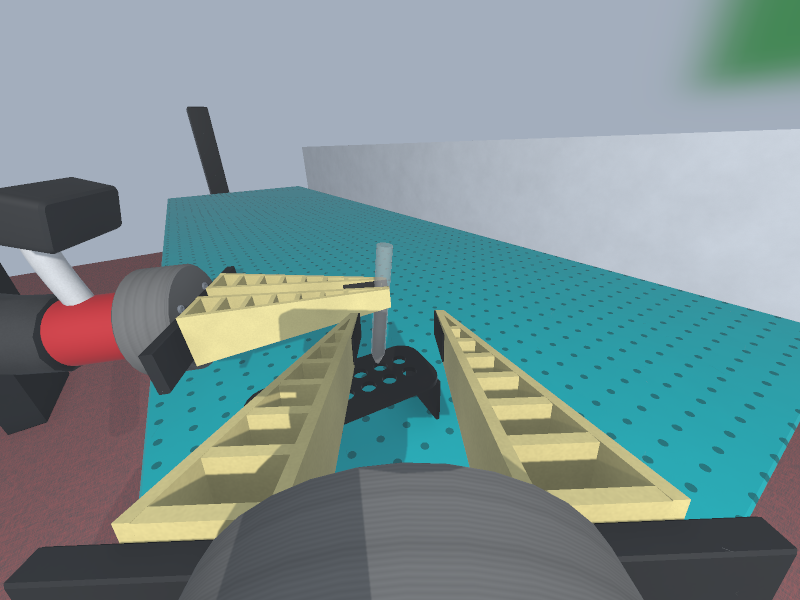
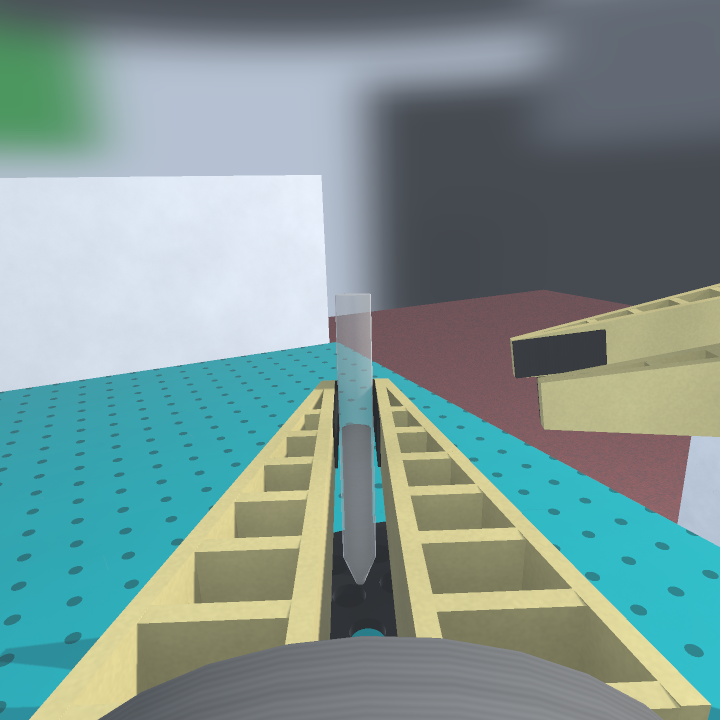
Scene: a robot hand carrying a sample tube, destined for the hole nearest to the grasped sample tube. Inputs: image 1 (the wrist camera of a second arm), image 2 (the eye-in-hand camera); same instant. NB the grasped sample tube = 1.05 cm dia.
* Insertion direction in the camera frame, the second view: [0.03, 0.96, 0.28]
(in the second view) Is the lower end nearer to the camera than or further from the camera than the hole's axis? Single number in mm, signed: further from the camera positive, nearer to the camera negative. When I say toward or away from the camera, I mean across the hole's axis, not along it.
-2.2
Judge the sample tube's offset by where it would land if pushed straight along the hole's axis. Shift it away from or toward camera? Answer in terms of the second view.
Away
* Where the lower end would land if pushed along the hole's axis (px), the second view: (360, 599)
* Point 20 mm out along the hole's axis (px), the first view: (378, 344)
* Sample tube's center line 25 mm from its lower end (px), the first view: (379, 334)
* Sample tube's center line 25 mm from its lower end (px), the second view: (358, 509)
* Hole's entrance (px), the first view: (380, 366)
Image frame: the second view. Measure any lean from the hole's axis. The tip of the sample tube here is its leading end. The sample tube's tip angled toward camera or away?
toward
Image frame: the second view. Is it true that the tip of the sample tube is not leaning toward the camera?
No
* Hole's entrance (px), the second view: (349, 595)
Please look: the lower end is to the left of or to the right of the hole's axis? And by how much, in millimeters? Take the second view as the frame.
Right, 3.7 mm
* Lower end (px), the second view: (360, 582)
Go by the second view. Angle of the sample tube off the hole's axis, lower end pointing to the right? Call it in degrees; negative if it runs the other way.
-0.6
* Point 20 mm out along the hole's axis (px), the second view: (347, 543)
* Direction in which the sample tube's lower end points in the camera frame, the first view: [-0.08, 0.90, 0.43]
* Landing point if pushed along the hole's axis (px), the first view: (377, 369)
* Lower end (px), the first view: (377, 362)
